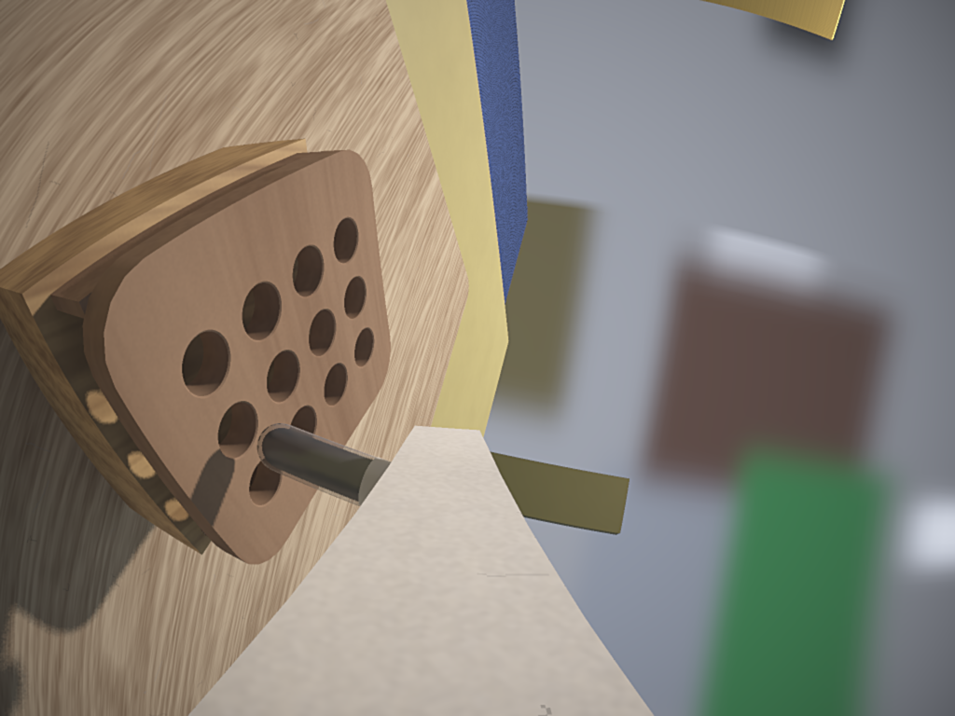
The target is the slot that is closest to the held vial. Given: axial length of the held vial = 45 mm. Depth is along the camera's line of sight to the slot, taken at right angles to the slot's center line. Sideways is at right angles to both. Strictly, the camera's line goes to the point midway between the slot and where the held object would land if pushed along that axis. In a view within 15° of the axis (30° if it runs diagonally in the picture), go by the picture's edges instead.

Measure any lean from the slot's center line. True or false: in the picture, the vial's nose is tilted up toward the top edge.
True
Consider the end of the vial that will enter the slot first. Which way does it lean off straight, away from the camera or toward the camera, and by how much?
Toward the camera, 4°
